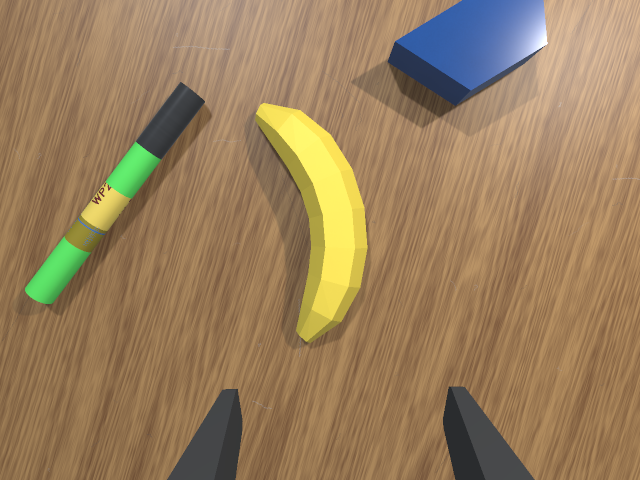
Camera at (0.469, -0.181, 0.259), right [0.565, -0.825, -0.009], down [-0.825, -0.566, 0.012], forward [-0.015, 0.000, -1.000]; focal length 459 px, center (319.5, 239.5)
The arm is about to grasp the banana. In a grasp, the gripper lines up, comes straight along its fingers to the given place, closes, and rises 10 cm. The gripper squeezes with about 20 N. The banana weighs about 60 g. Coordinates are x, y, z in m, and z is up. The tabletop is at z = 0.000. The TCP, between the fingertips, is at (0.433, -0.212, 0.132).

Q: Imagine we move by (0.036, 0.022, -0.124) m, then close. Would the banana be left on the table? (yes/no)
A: no
